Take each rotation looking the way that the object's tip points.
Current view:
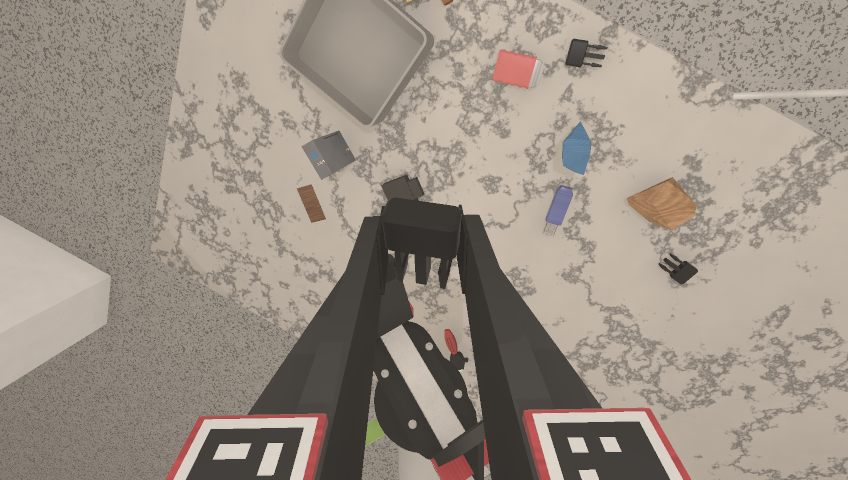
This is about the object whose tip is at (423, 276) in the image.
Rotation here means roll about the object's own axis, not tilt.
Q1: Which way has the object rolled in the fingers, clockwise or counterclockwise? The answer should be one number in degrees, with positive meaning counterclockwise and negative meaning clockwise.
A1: -13
